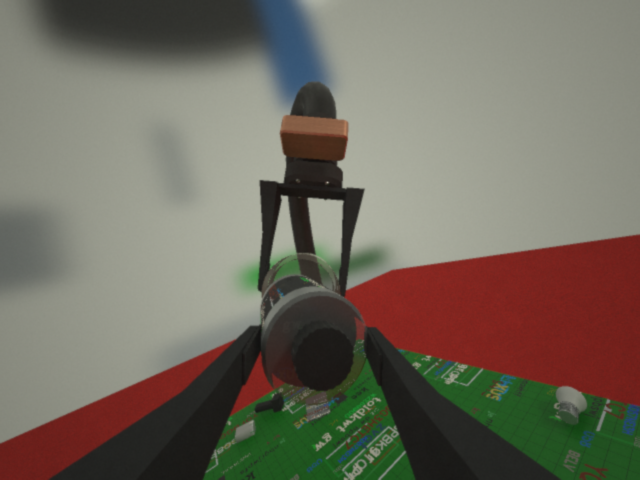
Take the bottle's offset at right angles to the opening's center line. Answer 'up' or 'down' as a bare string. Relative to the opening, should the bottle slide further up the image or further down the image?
up

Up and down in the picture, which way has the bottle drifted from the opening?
Down

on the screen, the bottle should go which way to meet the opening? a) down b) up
b

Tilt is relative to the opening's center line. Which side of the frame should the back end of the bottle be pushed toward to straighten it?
Left

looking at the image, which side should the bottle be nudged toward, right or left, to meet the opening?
right

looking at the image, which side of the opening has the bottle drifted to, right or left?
left
